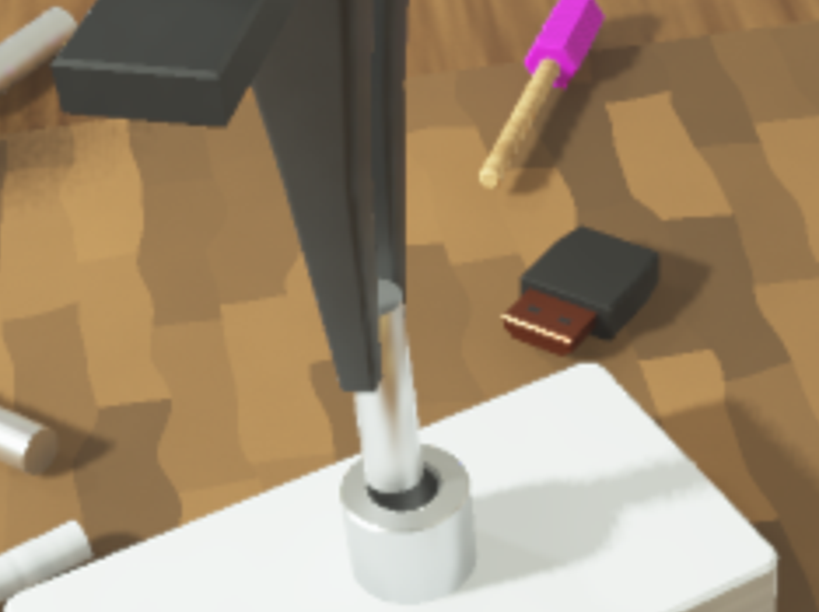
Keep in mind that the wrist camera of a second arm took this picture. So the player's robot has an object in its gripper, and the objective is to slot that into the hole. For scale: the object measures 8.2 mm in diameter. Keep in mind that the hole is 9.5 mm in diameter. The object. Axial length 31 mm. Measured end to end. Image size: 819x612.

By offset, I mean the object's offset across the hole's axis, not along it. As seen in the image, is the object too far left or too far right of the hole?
Too far left
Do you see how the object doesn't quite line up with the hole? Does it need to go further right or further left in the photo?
It needs to go further right.
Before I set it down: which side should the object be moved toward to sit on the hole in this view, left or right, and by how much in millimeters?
Right, 1 millimeter
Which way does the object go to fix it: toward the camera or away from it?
Toward the camera, 3 mm.
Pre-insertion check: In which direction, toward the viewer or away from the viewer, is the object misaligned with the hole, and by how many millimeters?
Away from the viewer, 3 mm
